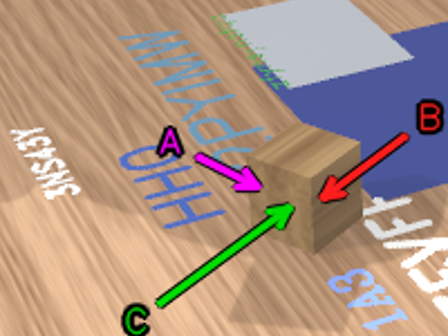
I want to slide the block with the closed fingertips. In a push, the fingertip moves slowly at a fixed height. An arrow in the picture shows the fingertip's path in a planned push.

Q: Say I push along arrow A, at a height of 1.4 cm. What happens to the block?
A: It slides, and turns counterclockwise by about 25° (seen from above).
